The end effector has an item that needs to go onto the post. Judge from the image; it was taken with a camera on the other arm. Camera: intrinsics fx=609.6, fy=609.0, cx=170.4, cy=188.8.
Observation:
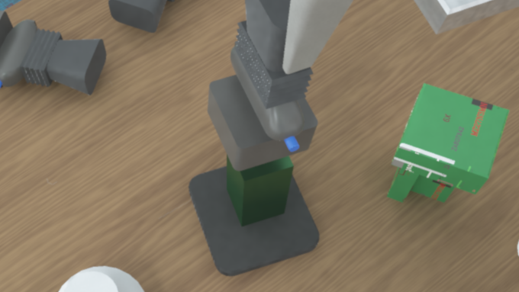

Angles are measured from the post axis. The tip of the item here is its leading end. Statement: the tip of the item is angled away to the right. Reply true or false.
false

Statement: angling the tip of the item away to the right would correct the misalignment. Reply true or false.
true

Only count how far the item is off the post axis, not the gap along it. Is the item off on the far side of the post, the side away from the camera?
No

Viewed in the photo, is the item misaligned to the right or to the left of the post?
Left

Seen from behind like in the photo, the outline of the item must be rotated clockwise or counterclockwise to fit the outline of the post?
clockwise
